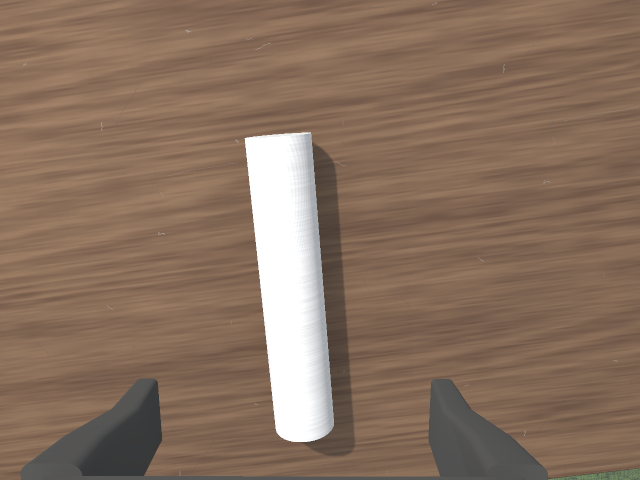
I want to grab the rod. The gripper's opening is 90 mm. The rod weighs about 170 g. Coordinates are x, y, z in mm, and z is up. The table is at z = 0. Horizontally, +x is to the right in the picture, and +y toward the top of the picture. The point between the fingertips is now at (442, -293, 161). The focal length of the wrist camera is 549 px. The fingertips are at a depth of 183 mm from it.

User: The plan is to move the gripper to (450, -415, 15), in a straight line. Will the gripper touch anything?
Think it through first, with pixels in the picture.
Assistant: Path of the gripper's tip: (294, 411) to (321, 460)
Height above the table: 161 mm to 15 mm
Nothing is in the way.
Answer: No.
